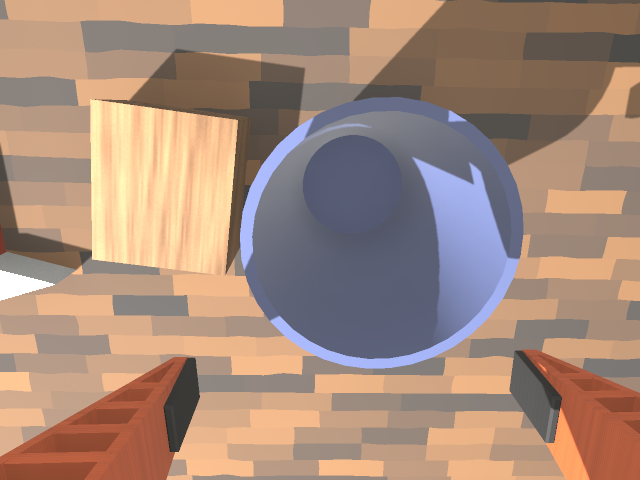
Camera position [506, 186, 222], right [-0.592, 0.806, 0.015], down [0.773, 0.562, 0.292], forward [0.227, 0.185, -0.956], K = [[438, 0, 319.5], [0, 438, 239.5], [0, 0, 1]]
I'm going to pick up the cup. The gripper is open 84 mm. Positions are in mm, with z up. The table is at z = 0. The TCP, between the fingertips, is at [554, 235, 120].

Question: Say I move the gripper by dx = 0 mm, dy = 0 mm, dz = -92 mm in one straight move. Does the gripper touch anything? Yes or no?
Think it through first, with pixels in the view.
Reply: Path of the gripper's tip: [355, 373] to [337, 259]
Height above the table: 120 mm to 28 mm
After 45 mm, a finger hits the cup at [496, 304].
Answer: Yes
